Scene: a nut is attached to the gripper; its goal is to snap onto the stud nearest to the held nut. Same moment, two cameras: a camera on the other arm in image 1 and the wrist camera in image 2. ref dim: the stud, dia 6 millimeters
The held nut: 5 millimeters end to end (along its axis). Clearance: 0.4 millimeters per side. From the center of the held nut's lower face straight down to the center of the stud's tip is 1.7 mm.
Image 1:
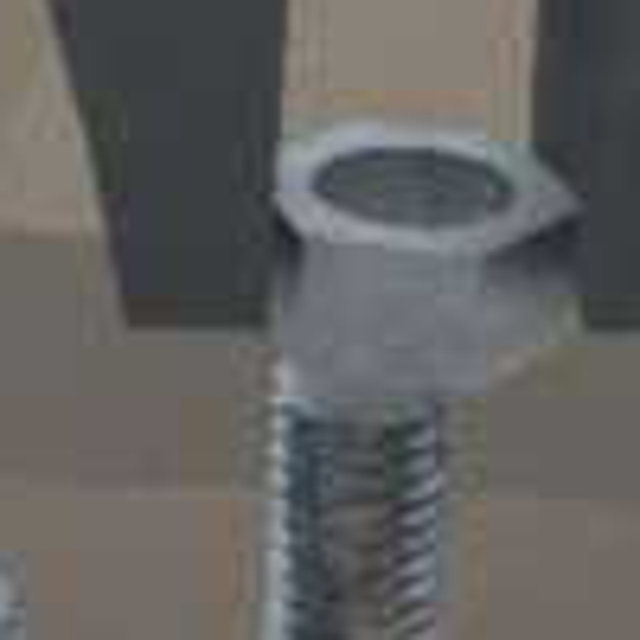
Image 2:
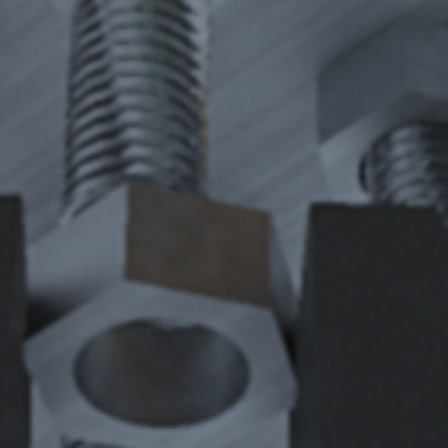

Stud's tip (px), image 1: (364, 374)
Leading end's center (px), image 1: (405, 328)
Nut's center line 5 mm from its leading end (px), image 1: (412, 189)
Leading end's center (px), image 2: (164, 272)
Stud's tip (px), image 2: (132, 238)
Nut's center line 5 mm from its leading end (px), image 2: (161, 372)
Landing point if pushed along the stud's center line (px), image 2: (165, 239)
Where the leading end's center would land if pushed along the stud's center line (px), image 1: (402, 374)
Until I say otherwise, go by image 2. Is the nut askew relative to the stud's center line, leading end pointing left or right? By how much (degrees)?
0.0°
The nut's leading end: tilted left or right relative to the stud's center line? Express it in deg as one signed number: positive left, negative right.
0.0
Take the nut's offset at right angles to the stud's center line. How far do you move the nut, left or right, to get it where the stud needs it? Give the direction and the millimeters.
1.3 mm left
